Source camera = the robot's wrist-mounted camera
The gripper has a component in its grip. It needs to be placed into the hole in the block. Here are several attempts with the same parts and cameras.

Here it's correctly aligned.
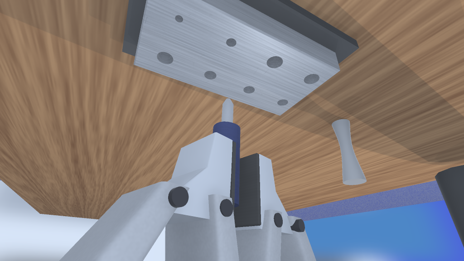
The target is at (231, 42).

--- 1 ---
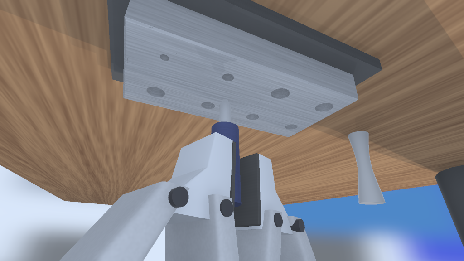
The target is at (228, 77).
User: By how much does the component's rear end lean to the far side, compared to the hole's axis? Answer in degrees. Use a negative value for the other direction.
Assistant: -6.2
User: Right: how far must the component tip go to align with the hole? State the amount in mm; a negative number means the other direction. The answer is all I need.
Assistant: +0.6
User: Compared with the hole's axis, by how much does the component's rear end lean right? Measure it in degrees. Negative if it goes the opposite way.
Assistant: +3.0
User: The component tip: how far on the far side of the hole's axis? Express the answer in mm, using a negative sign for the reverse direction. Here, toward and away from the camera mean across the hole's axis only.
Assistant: +3.1
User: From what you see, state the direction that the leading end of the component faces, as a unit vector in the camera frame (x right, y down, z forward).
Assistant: [-0.01, -0.86, 0.51]

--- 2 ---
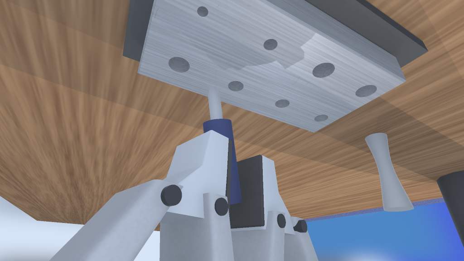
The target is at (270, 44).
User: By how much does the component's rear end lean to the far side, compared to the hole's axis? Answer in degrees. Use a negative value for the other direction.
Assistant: +17.2
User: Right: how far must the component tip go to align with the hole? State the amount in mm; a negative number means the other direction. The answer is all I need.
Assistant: +22.6
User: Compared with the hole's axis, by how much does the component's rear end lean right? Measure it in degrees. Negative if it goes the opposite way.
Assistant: +8.8
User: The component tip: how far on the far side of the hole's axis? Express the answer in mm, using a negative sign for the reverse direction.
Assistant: +10.9
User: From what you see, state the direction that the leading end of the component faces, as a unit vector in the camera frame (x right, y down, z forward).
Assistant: [-0.13, -0.97, 0.22]

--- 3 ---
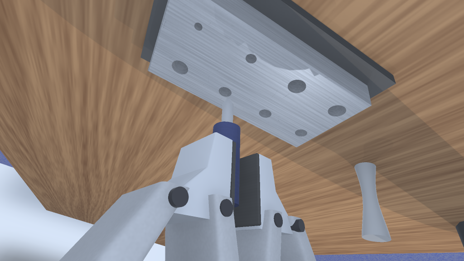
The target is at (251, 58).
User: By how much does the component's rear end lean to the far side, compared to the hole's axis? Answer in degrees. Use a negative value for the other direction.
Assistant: +4.9
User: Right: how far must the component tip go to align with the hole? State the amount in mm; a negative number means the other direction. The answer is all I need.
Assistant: +5.2
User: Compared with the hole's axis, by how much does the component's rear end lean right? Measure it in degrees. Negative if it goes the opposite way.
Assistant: +10.6
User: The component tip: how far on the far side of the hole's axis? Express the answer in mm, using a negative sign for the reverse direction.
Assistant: +6.5
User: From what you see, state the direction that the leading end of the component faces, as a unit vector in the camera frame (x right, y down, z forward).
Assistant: [0.04, -0.87, 0.50]

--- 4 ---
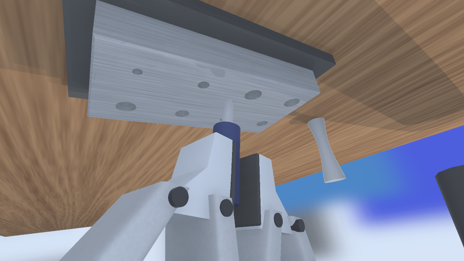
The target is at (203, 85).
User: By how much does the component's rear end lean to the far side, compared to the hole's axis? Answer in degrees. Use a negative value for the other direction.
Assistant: -7.0
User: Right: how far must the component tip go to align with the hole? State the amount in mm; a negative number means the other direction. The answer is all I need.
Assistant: -10.1
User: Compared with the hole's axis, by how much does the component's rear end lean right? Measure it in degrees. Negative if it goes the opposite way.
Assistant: -10.5
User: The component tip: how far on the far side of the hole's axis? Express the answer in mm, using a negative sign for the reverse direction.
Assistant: +1.0
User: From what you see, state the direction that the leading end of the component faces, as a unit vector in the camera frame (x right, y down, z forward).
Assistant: [0.04, -0.87, 0.50]

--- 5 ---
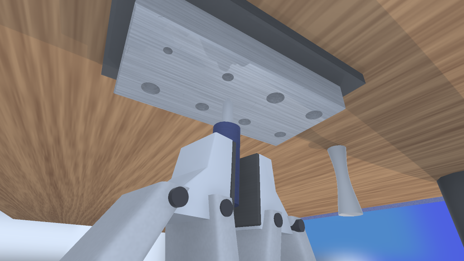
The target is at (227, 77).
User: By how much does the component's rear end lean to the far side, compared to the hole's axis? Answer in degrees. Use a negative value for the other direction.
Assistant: 0.0
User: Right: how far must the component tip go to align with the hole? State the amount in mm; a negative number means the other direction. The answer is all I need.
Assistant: -0.7
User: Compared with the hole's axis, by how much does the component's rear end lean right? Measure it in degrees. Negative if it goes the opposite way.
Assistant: 0.0
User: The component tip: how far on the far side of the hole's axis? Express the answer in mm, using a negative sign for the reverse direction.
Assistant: +2.5
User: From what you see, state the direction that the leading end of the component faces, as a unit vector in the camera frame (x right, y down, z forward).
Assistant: [0.04, -0.87, 0.50]

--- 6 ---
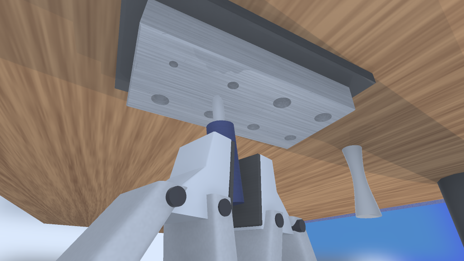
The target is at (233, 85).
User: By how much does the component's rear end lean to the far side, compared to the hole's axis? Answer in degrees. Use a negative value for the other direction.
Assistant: +3.7
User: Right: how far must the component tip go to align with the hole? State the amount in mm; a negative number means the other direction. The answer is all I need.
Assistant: +7.1
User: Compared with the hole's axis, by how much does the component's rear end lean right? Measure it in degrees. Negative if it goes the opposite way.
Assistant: +8.8
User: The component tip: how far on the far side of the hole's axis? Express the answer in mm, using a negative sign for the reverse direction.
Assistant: -3.4
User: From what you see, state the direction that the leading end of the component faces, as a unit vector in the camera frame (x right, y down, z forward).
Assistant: [-0.12, -0.89, 0.43]

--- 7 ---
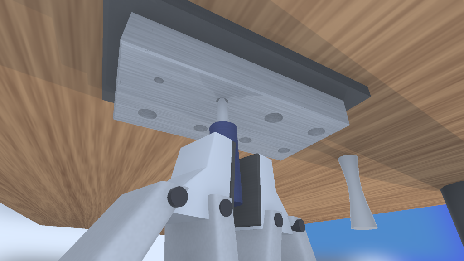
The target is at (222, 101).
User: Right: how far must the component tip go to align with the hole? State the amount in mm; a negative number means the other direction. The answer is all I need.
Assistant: +0.2
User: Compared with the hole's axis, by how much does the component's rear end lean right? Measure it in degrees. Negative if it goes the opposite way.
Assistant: +5.2
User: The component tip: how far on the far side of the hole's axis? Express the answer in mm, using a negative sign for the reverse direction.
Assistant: -1.9
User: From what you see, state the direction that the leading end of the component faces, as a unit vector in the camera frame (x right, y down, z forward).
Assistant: [-0.06, -0.87, 0.50]
